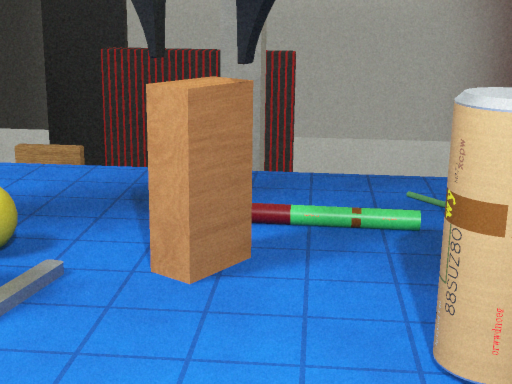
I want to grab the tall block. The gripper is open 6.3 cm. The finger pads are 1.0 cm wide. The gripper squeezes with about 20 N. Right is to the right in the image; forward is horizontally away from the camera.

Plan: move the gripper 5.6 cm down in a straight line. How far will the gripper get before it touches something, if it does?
All the way
